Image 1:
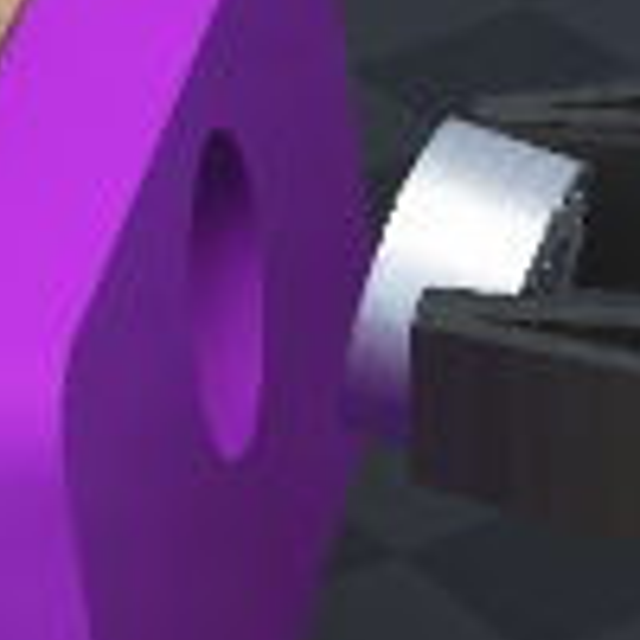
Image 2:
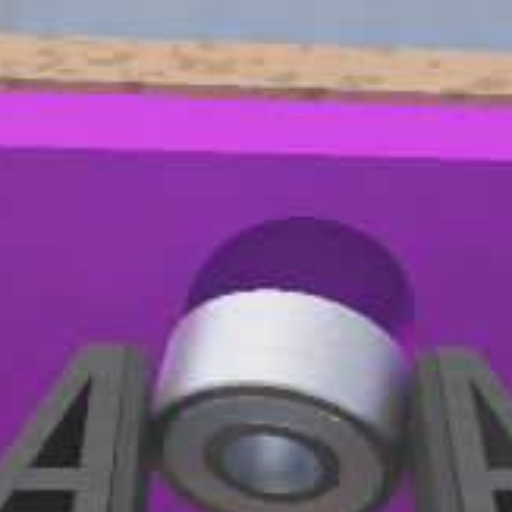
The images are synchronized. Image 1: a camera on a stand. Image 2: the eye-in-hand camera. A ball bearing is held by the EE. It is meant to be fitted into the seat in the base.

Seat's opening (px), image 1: (227, 292)
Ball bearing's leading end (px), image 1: (400, 273)
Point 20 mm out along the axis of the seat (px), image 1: (521, 279)
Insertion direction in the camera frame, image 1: [-0.98, 0.07, 0.17]
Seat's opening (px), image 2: (301, 323)
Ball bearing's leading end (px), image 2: (289, 375)
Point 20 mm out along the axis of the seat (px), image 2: (309, 441)
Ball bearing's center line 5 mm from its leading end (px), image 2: (281, 421)
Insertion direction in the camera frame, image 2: [-0.09, -0.55, 0.83]
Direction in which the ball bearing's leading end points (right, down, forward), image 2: [0.11, -0.79, 0.60]
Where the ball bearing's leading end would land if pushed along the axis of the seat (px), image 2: (286, 308)
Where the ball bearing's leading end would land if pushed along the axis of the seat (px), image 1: (220, 282)
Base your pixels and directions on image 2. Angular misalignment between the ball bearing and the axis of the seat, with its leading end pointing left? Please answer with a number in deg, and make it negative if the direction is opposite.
-11
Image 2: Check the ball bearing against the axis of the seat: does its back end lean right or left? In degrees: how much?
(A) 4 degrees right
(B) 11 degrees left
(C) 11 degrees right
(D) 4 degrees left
B
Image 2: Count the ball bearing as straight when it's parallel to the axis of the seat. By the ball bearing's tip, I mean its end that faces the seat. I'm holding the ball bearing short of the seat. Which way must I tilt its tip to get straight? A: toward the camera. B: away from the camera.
B
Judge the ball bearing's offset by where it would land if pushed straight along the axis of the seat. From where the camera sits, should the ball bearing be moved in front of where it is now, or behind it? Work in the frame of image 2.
behind
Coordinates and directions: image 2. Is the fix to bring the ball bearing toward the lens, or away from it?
Away from the lens, 1.7 mm.
